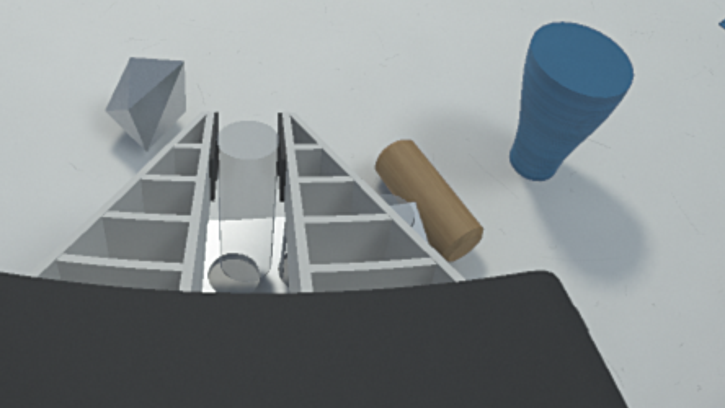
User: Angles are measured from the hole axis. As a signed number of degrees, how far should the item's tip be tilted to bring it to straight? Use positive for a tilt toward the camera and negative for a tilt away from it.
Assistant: -10.4°
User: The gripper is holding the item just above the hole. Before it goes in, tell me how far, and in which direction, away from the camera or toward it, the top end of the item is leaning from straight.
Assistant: 10.4 degrees, away from the camera
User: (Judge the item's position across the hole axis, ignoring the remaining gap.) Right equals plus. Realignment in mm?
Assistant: -3.4 mm
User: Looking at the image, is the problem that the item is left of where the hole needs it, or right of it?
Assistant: It's right of it.
